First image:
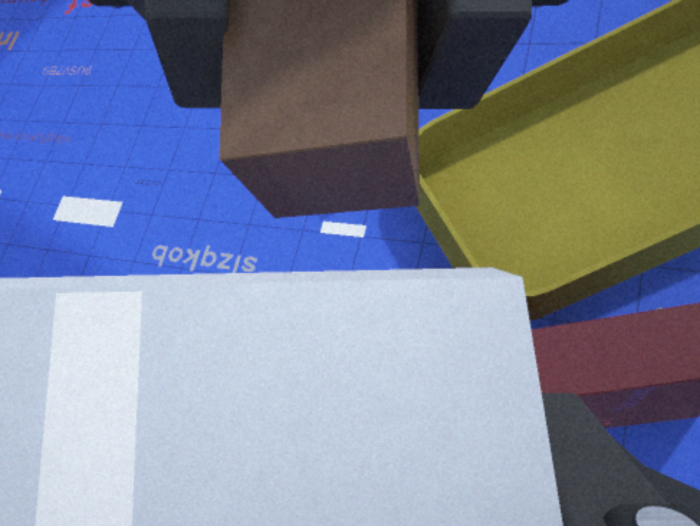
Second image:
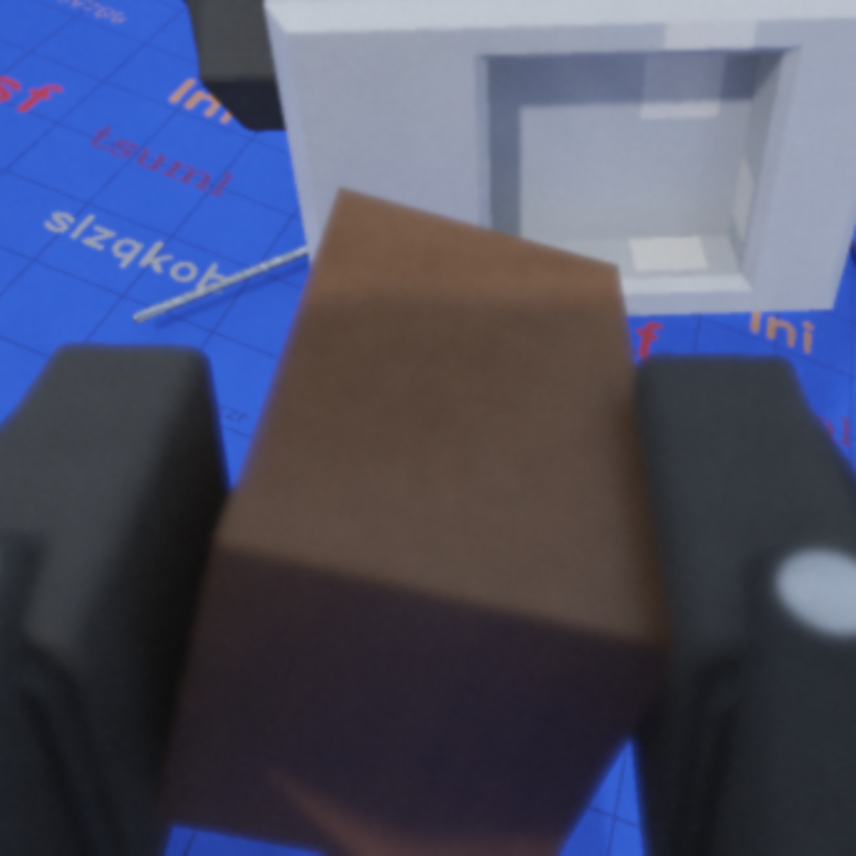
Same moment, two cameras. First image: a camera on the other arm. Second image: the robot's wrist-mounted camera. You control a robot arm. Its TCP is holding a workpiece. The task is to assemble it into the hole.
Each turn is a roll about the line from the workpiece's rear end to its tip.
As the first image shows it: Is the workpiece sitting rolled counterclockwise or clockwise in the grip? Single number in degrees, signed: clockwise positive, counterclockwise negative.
-16.7
